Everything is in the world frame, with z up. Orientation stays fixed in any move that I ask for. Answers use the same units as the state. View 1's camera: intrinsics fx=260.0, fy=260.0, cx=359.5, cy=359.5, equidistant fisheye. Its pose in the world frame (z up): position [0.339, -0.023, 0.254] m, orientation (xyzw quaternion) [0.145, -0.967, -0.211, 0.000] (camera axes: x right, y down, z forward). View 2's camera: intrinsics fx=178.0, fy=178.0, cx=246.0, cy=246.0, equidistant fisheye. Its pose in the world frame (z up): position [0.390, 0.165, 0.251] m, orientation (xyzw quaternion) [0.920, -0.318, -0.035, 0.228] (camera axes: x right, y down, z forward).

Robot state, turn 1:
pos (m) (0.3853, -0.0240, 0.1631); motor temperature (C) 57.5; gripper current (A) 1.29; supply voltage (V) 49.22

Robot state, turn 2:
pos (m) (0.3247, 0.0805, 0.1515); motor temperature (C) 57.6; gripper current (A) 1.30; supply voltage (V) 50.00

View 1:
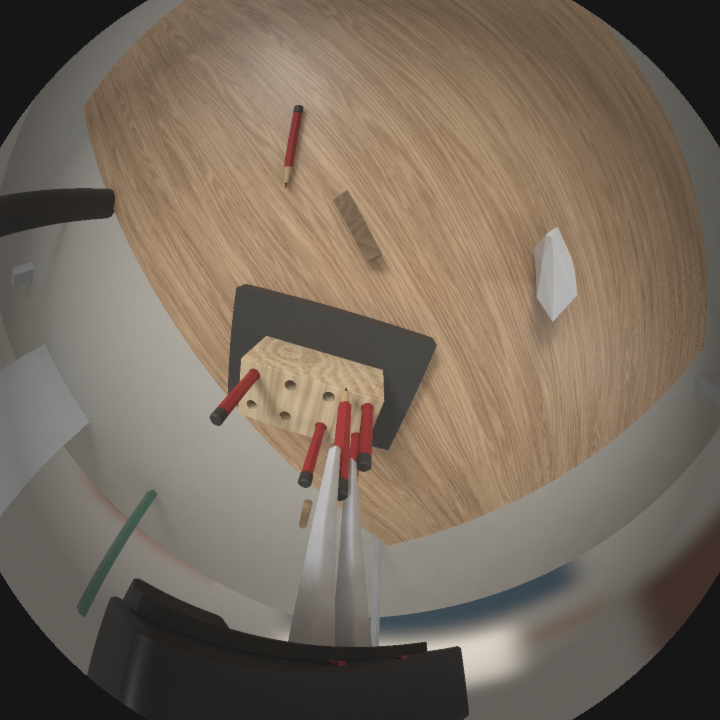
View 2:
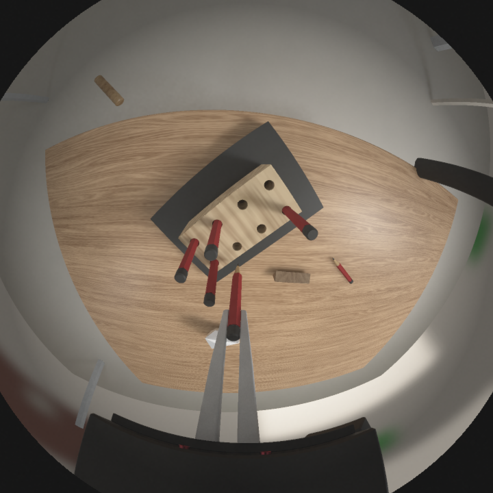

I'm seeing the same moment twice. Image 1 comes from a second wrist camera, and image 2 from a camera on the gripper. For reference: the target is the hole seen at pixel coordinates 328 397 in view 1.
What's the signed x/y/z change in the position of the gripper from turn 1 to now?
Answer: (-0.0606, 0.1045, -0.0116)

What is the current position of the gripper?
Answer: (0.3247, 0.0805, 0.1515)
